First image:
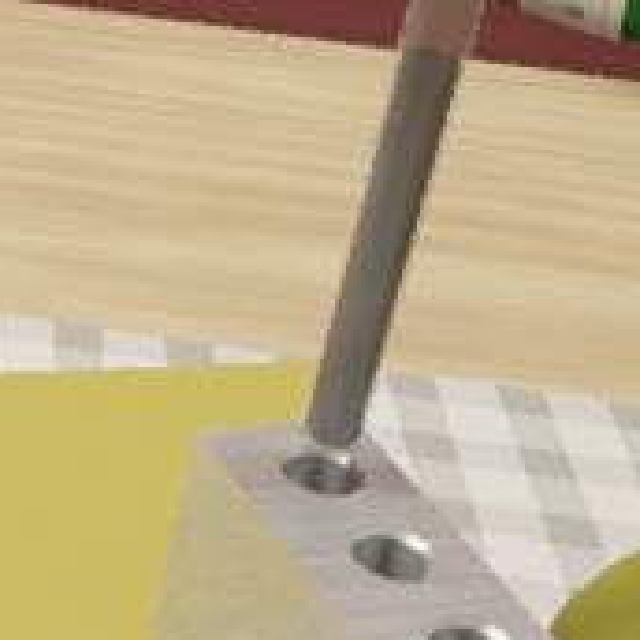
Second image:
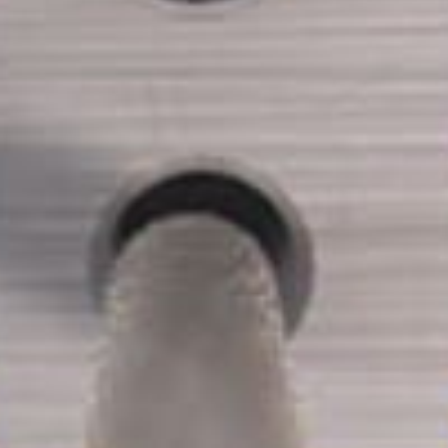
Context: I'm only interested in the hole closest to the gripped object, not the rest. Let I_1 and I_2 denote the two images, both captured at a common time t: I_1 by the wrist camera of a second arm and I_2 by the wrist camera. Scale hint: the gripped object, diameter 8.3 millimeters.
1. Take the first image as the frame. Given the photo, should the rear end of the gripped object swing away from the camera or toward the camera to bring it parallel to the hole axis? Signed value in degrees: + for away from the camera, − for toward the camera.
1
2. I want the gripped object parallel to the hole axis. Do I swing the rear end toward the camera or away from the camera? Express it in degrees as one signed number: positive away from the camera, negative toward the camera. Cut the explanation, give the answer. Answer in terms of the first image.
1
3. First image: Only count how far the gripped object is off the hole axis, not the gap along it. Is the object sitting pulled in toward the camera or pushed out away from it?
Pushed out away from the camera, 0.8 mm.
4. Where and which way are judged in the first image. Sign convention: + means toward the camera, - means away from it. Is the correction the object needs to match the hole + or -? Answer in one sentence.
The correction is +.
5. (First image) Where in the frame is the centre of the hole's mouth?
(321, 470)
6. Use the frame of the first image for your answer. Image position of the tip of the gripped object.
(329, 439)
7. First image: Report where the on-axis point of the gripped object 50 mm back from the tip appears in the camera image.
(420, 99)
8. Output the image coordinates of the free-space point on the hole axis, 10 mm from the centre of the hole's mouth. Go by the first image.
(337, 406)
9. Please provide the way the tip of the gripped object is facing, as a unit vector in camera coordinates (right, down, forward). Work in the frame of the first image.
[-0.12, 0.89, 0.45]
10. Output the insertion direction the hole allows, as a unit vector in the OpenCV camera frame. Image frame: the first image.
[-0.11, 0.90, 0.42]
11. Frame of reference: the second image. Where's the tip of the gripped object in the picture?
(192, 296)
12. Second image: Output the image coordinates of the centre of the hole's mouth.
(201, 268)
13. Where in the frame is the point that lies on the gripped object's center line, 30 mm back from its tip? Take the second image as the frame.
(193, 404)
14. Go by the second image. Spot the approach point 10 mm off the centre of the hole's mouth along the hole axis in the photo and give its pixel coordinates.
(202, 303)
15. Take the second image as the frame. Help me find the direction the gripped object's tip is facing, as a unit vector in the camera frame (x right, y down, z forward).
[-0.01, 0.01, 1.00]
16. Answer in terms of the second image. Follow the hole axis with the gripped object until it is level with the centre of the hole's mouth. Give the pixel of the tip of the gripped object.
(192, 280)
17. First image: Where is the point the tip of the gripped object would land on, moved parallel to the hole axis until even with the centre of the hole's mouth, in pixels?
(322, 467)
